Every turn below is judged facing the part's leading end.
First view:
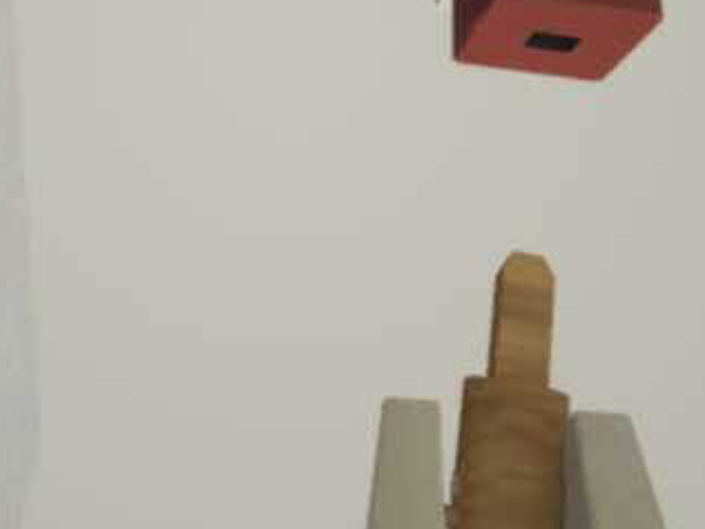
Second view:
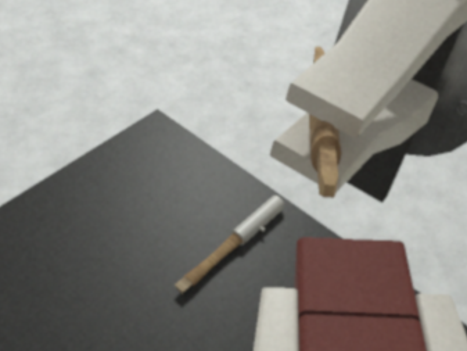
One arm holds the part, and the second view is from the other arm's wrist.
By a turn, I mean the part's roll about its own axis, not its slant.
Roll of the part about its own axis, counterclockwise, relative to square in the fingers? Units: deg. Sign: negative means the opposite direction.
9
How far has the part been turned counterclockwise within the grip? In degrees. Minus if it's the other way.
9
